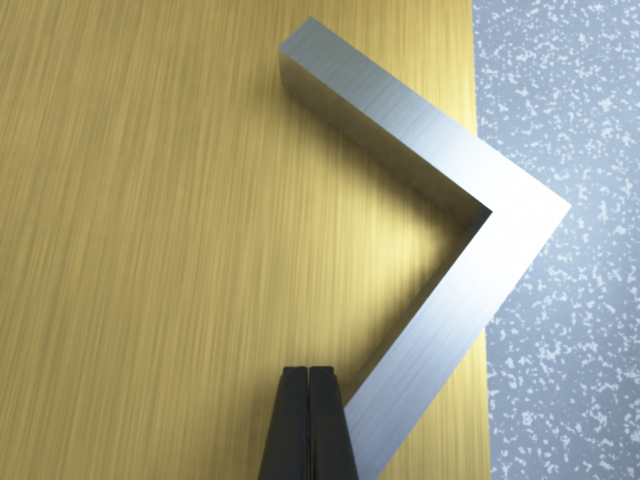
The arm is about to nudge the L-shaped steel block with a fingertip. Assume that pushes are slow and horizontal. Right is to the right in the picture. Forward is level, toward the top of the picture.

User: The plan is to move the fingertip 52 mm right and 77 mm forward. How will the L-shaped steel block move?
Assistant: It slides along with almost no turn.
